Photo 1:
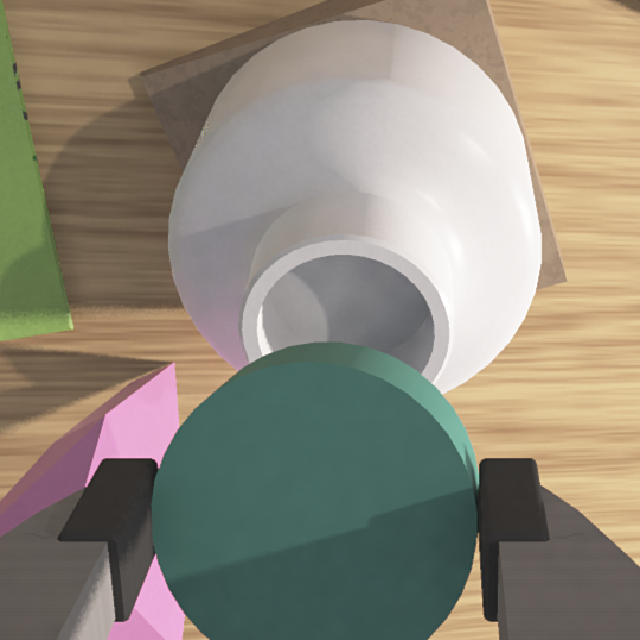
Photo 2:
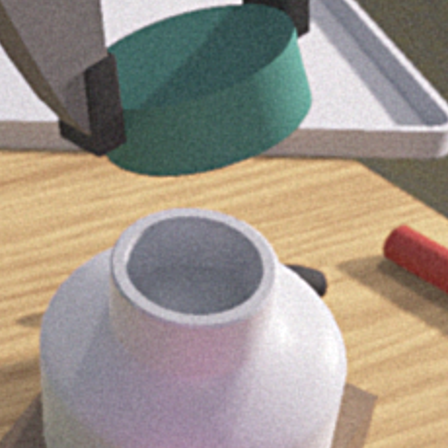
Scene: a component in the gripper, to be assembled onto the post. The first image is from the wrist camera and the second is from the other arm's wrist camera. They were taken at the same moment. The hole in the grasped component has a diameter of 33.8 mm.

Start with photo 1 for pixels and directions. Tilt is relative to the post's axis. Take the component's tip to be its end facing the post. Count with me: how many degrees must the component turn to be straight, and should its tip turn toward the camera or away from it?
21 degrees, toward the camera.

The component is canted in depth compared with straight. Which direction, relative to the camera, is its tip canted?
Away from the camera

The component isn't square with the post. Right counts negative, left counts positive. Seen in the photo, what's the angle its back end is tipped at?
6°
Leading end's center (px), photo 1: x=330, y=489
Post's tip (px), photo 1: x=346, y=334
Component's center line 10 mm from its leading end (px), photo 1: x=318, y=513
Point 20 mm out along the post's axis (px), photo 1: x=337, y=408
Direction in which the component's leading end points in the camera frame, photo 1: [0.05, -0.15, 0.99]
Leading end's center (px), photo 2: x=204, y=121
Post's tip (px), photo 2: x=193, y=263
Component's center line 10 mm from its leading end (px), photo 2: x=189, y=73
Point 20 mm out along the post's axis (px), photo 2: x=198, y=193
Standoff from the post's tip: 38.1 mm
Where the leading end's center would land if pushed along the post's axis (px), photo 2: x=193, y=262
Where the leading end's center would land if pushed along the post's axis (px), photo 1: x=348, y=333
